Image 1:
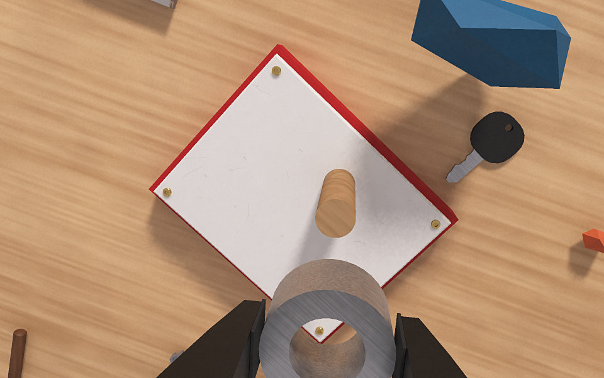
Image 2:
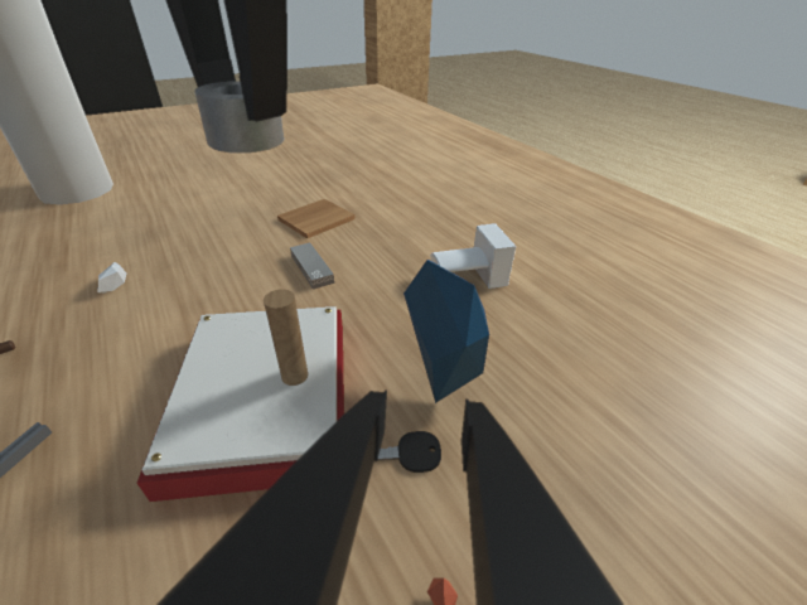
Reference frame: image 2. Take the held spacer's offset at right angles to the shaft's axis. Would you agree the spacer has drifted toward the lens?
Yes
